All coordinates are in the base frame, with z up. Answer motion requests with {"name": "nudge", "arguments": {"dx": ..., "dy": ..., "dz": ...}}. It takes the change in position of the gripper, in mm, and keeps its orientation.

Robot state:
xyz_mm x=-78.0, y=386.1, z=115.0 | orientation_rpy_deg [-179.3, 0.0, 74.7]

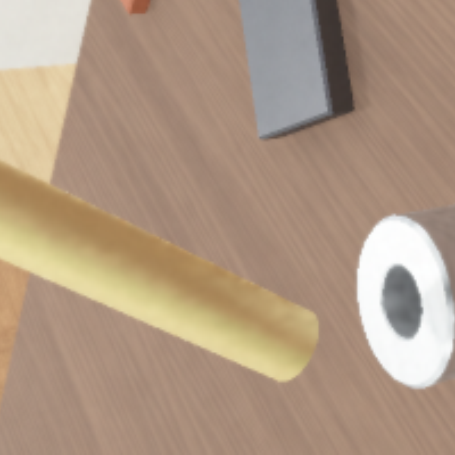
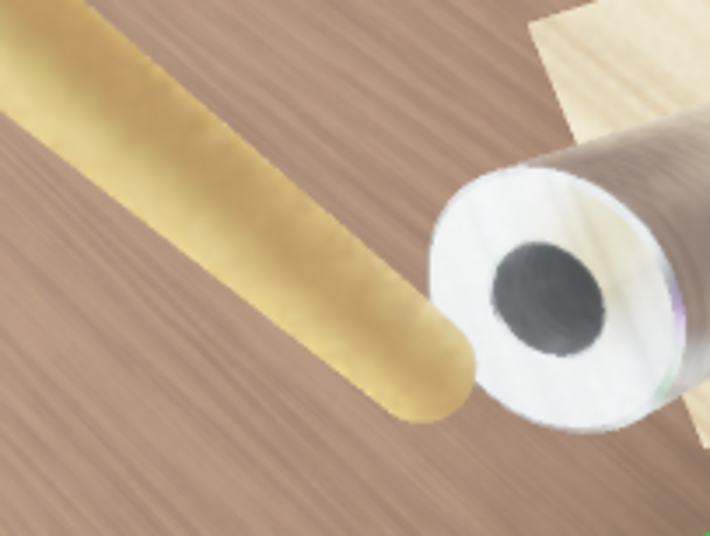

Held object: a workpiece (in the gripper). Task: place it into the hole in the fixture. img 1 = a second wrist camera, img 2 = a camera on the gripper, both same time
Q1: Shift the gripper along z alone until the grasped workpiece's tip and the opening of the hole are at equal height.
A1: {"name": "nudge", "arguments": {"dx": 0.0, "dy": 0.0, "dz": -8.3}}
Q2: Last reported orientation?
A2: [-179.3, 0.0, 74.7]
